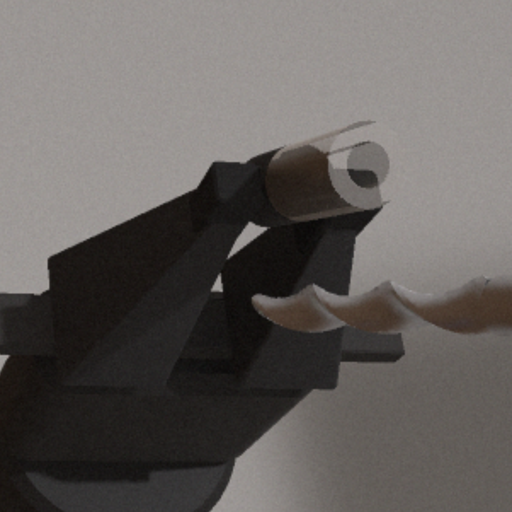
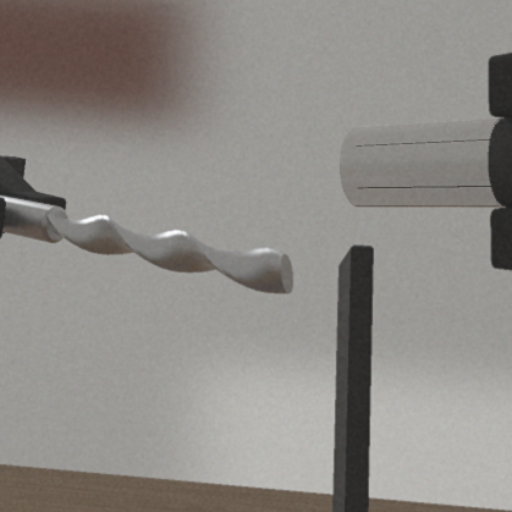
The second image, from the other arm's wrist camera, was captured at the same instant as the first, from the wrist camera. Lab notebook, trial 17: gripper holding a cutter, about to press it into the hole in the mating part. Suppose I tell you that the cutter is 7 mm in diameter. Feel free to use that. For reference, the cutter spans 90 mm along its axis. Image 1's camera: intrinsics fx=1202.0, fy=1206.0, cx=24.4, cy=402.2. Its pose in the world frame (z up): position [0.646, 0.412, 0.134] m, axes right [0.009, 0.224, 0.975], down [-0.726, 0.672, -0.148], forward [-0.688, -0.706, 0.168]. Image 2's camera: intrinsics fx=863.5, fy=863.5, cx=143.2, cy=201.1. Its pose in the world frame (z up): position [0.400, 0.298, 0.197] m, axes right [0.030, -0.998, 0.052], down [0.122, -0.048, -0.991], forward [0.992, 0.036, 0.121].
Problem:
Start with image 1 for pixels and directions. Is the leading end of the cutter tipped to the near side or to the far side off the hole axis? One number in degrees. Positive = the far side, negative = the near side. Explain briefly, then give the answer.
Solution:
If it were straight, the cutter would be seen about 24° from end-on
It's seen about 31° from end-on
Its tail end leans 31 - 24 = 7° to the far side, so its leading end points to the near side
So: -7

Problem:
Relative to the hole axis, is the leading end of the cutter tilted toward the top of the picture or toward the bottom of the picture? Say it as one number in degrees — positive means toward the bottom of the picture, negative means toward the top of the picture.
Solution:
-1

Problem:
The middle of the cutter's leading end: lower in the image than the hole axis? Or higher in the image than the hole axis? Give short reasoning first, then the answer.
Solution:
Leading end at (269, 308), hole at (368, 164)
Gap along the axis ≈ 0.6 mm
Pushed straight in, it lands at (267, 308)
Its miss has a component of 127.0 px toward the bottom of the picture
Scale that way ≈ 6.51 px/mm
Offset = 127.0 / 6.51 = 19.5 mm
So: lower

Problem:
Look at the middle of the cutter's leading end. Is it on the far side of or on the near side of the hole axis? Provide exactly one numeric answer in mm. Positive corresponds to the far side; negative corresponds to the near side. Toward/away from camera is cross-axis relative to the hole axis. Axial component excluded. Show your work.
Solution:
Image 1: leading end at (269, 308), hole at (368, 164)
Image 2: leading end at (287, 273), hole at (358, 166)
Let g be the gap along the axis, d the offset away from image 1's camera, and s the offset downward in image 1
s ≈ 19.5 mm
In image 1 it looks -18.6 mm out along the axis: 0.49 g + 0.87 d - 0.09 s = -18.6
In image 2 it looks 10.8 mm out along the axis: 0.89 g - 0.08 d + 0.44 s = 10.8
Solving: g = 0.7 mm, d = -19.8 mm
So: -19.8
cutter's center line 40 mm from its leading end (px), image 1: (443, 306)
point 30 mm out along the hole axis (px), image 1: (481, 135)
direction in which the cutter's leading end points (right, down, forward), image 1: [-0.34, -0.07, 0.94]
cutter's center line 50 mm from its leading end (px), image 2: (56, 225)
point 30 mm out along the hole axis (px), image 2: (214, 171)
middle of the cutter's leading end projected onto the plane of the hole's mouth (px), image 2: (290, 274)
